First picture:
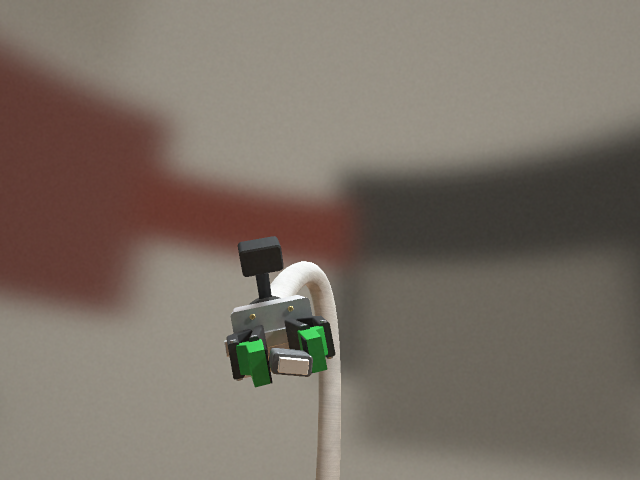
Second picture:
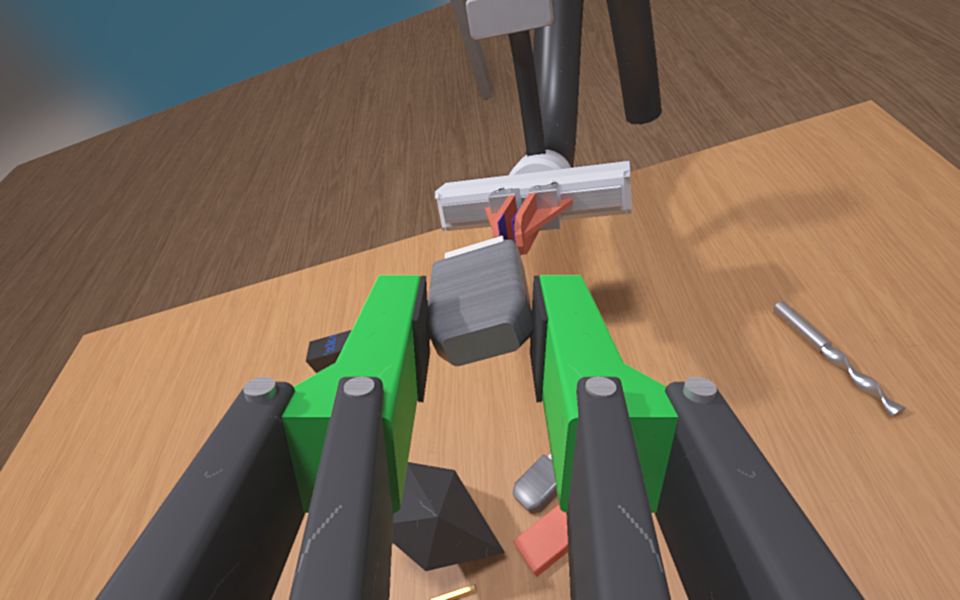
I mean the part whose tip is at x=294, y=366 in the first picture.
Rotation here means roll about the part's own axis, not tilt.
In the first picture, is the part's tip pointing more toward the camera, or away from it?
Toward
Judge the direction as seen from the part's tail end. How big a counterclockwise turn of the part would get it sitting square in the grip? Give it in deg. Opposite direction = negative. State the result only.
-18
